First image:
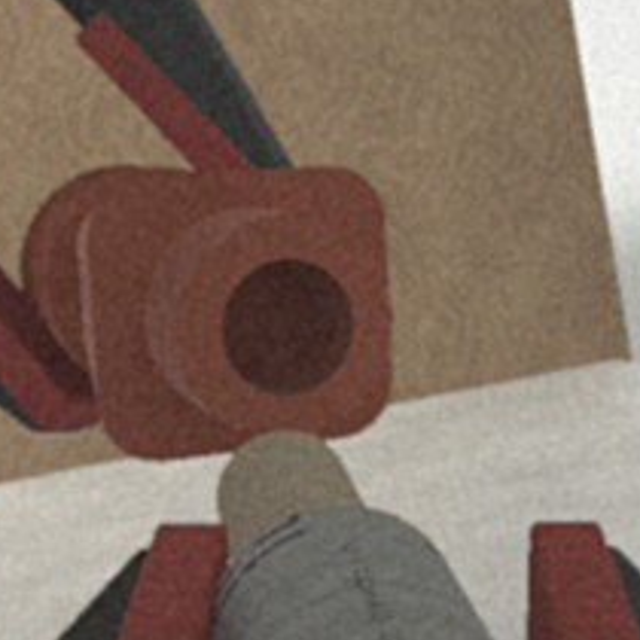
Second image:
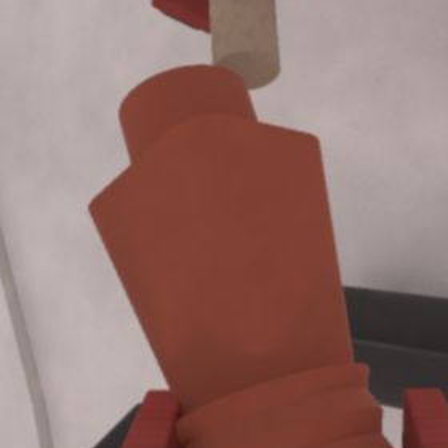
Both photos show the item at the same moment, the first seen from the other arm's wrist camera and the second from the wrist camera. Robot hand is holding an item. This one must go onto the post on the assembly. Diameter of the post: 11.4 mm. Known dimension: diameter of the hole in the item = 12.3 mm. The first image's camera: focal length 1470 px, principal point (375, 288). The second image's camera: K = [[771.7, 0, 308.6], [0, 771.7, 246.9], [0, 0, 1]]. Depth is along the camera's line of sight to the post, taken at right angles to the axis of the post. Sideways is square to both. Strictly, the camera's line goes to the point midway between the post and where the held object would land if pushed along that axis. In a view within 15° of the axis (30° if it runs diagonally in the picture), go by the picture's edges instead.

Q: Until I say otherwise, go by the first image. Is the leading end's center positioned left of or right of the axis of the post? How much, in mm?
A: Right, 6.5 mm

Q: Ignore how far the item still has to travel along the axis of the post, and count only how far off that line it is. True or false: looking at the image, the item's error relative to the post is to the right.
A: True

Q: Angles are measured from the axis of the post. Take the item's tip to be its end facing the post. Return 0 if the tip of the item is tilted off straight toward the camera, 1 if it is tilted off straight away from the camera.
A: 0

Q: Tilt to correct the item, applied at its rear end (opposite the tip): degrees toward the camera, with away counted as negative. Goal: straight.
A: 5°

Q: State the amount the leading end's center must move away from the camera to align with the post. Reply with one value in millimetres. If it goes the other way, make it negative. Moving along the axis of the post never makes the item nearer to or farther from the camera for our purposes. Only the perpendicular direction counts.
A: 10.1
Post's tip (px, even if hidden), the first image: (281, 490)
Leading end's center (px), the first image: (288, 327)
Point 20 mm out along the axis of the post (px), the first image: (250, 412)
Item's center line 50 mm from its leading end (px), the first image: (160, 280)
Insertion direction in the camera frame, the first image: [0.21, 0.25, -0.94]
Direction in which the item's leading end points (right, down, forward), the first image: [0.36, 0.09, -0.93]
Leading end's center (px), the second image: (183, 103)
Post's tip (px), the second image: (246, 74)
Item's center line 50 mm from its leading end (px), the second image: (276, 415)
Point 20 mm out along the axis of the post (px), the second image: (253, 183)
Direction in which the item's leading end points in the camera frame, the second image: [-0.30, -0.90, 0.32]
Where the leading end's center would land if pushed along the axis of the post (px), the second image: (182, 54)
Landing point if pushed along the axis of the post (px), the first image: (304, 356)
